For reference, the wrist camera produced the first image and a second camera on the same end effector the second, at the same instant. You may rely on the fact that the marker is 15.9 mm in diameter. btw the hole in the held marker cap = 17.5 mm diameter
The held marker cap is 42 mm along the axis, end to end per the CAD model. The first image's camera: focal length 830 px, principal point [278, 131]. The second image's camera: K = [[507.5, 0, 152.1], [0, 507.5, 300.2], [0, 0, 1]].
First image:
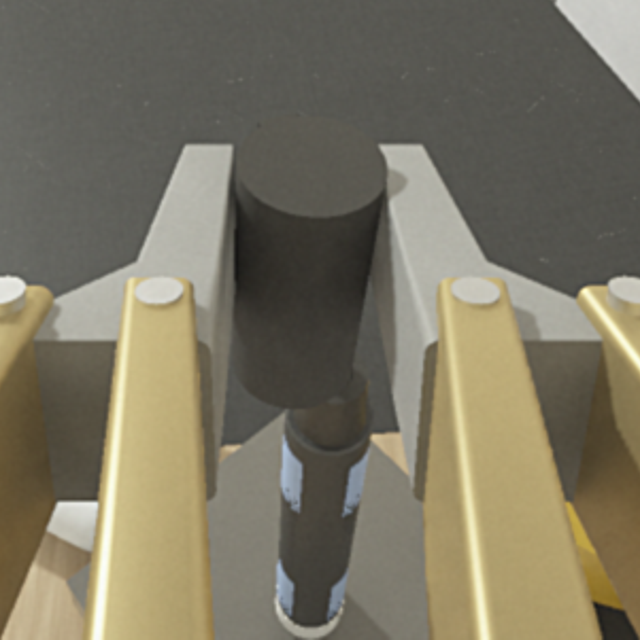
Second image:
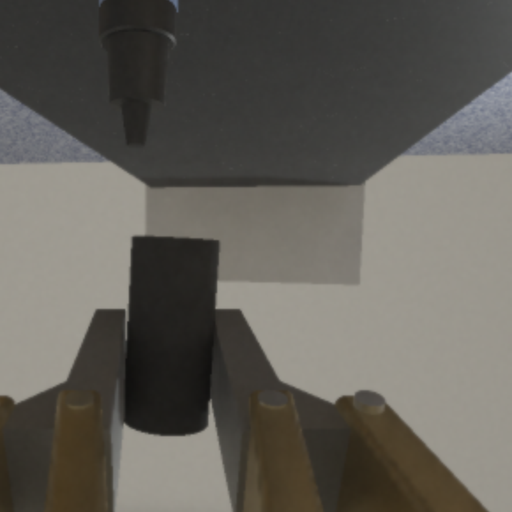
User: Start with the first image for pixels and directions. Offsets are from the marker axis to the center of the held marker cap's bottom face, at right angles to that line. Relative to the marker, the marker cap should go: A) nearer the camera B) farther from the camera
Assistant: B

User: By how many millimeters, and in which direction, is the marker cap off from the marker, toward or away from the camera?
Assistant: 20.5 mm toward the camera

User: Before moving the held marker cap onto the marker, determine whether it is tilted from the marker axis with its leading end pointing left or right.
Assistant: Left
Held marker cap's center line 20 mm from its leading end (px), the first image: [300, 274]
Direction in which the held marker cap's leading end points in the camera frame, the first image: [-0.05, 0.77, 0.63]
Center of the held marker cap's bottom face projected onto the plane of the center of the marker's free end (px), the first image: [288, 434]
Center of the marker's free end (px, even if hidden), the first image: [337, 343]
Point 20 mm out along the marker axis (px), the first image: [344, 278]
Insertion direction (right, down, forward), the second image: [0.02, -1.00, -0.08]
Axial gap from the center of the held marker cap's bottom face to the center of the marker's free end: 24.1 mm
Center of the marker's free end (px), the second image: [135, 145]
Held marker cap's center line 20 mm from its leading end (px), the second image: [170, 327]

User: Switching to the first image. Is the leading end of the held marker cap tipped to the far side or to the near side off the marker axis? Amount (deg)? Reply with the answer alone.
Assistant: 1° to the near side
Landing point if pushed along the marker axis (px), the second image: [178, 126]
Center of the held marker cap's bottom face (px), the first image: [292, 356]
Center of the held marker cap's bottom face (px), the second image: [175, 238]
